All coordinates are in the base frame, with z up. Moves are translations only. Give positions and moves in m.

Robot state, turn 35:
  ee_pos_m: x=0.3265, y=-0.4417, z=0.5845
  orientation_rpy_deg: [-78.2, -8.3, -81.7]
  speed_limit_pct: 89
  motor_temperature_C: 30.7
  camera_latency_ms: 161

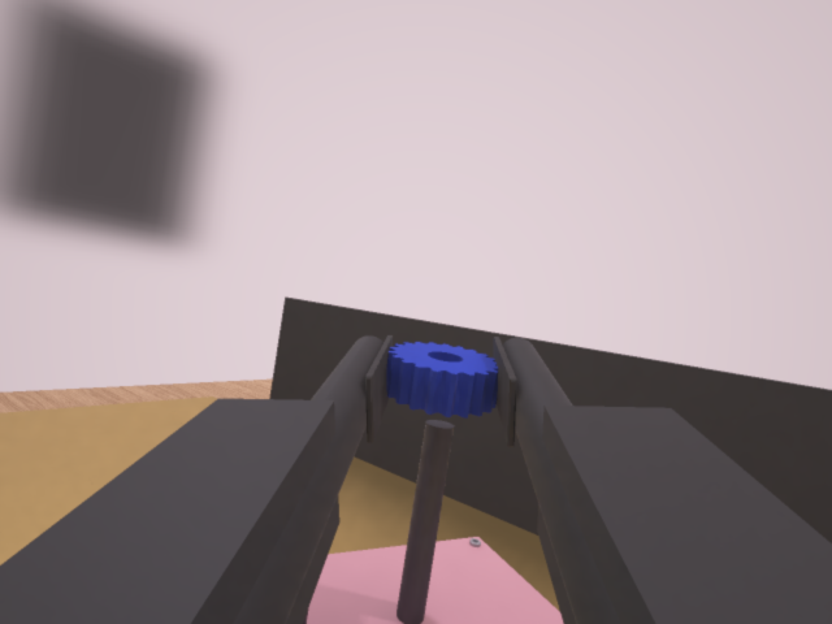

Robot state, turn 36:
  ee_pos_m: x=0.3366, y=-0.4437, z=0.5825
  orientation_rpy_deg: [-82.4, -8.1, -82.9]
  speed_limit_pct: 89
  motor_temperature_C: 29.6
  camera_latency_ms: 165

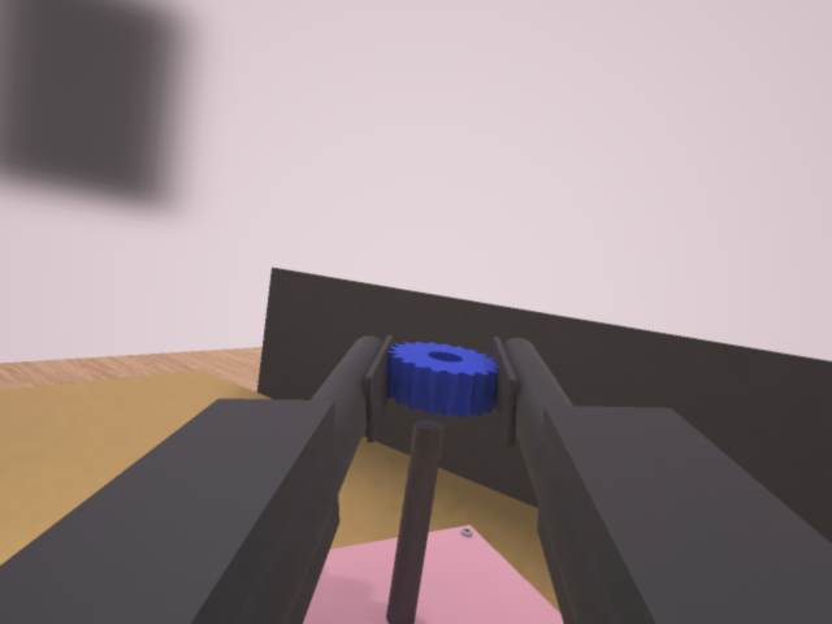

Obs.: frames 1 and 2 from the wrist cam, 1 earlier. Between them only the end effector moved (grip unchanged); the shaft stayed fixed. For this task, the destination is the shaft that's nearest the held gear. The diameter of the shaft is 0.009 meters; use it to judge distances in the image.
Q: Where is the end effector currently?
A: x=0.3366, y=-0.4437, z=0.5825
